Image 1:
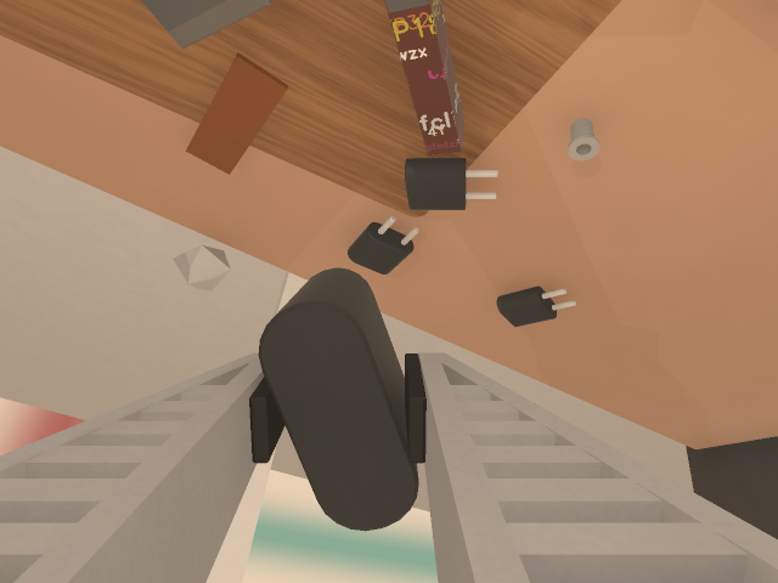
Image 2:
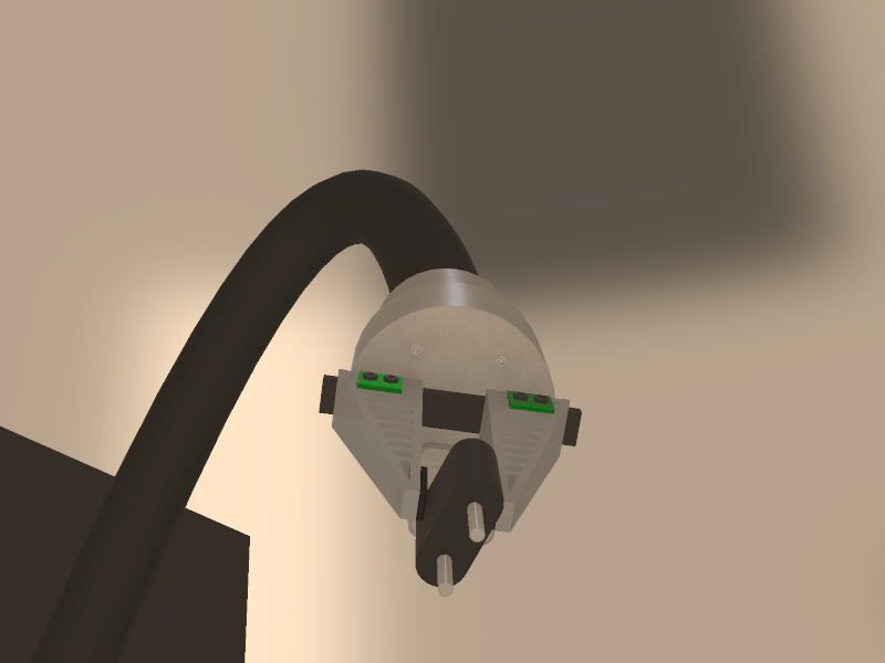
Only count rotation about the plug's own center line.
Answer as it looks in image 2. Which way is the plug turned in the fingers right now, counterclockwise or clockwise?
clockwise
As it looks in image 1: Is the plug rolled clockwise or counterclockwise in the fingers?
counterclockwise
